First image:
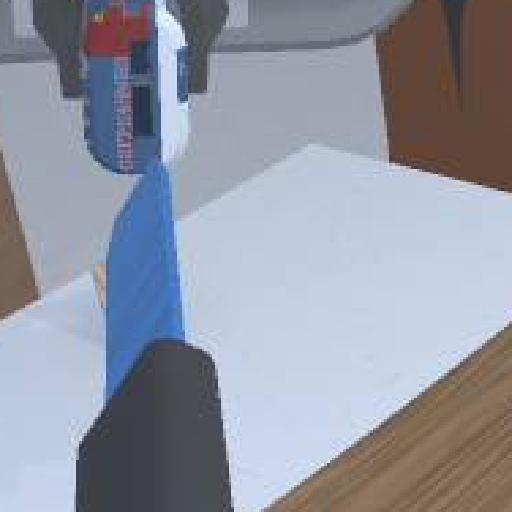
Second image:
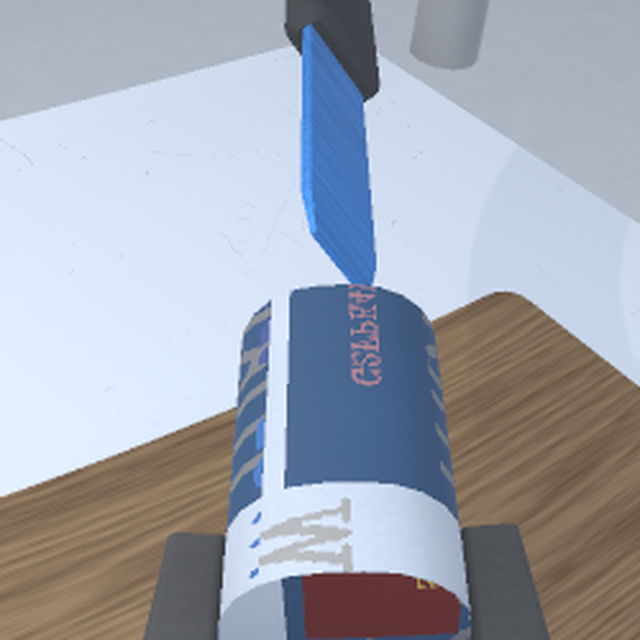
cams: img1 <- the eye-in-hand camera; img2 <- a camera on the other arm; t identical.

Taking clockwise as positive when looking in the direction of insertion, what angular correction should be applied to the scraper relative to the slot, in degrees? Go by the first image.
-31°
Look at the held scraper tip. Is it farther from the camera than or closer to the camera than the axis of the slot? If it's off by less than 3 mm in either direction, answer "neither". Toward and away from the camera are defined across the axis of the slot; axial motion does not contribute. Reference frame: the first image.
Farther
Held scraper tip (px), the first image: (136, 189)
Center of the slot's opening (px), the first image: (141, 90)
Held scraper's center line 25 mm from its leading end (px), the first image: (139, 270)
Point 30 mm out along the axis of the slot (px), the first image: (146, 162)
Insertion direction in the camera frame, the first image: [0.03, -0.42, 0.91]
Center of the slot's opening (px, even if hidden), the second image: (327, 388)
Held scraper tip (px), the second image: (340, 266)
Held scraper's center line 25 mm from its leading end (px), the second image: (336, 158)
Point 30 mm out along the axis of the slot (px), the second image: (325, 216)
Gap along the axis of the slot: 27.2 mm
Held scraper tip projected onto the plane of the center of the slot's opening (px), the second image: (345, 426)
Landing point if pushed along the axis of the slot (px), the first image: (133, 120)
